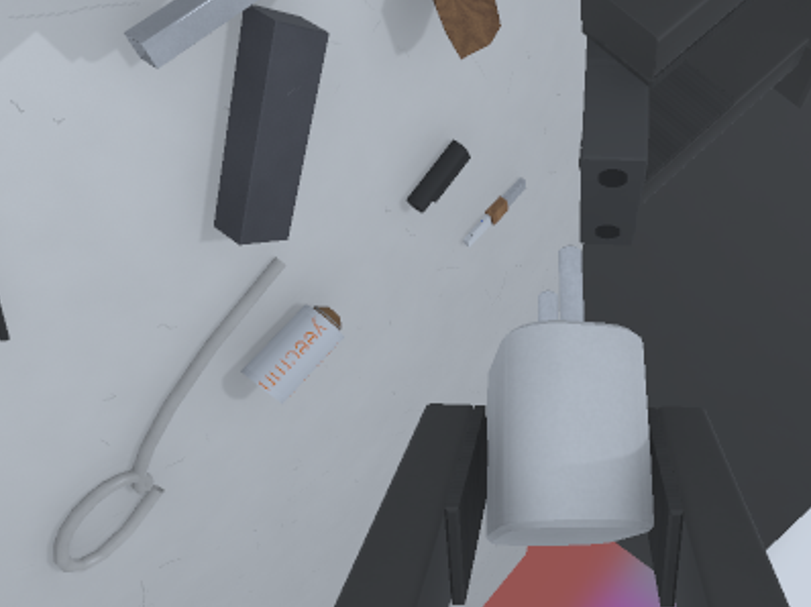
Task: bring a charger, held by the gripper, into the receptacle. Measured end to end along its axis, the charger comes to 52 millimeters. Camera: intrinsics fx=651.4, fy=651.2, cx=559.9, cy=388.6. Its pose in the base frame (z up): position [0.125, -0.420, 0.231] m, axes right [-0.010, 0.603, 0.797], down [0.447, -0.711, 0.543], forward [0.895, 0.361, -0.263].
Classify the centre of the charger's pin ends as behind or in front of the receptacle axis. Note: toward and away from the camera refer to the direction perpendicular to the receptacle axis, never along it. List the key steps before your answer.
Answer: Tip at (558, 273), receptacle at (609, 207)
Gap along the axis ≈ 10.3 mm
Pushed straight in, it lands at (560, 228)
Its miss has a component of 22.8 px away from the viewer
Scale that way ≈ 2.63 px/mm
Offset = 22.8 / 2.63 = 8.7 mm
Final answer: behind

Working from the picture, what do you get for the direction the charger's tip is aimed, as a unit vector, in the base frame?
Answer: [-0.15, 0.77, -0.62]

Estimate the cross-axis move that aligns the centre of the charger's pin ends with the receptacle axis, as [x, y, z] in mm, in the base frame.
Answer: [-8.6, 4.0, 8.8]

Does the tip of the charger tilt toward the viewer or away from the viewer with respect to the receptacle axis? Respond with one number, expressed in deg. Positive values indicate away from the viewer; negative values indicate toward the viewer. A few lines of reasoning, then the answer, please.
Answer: If it were straight, the charger would be seen about 64° from end-on
It's seen about 62° from end-on
Its back end leans 64 - 62 = 2° toward the viewer, so its tip points away from the viewer
Final answer: 2

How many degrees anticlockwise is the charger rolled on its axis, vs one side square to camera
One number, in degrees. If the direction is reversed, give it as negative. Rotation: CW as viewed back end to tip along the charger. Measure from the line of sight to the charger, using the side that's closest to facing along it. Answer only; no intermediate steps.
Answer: -14

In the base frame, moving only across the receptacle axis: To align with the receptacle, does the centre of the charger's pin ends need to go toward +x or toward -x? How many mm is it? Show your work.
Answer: Move to the right ≈ 9.6 mm, along [-0.01, 0.56, 0.83]
Move away from the viewer ≈ -8.7 mm, along [0.98, 0.16, -0.09]
x: 9.6 × -0.01 + -8.7 × 0.98 = -8.6 mm
Final answer: -x, 8.6 mm

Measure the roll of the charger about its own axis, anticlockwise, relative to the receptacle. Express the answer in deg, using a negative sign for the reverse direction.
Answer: -15

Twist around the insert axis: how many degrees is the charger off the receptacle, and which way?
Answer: 15°, clockwise

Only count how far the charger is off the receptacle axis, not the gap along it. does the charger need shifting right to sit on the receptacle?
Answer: yes

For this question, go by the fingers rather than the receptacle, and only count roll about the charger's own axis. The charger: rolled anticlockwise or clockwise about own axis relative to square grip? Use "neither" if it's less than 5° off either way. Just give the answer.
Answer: clockwise

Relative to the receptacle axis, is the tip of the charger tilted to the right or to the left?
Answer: left

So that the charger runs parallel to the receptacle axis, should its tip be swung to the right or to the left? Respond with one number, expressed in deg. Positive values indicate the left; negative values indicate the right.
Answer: -4

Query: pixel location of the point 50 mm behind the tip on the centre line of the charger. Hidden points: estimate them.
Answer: (564, 524)

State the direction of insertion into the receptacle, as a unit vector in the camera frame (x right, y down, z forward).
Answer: [0.05, -0.96, 0.27]

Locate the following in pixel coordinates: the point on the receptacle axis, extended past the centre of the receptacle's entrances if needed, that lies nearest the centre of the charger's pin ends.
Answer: (608, 255)
